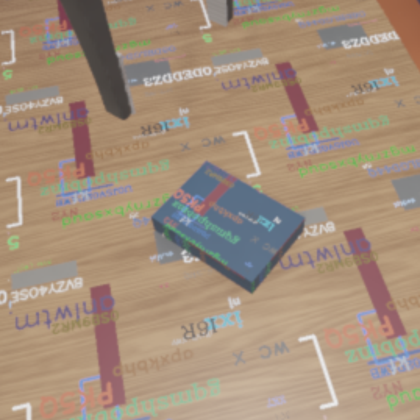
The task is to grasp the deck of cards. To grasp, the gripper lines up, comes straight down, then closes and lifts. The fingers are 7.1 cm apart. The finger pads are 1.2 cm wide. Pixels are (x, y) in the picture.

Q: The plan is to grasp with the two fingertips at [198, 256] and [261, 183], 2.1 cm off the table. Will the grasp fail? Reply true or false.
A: true
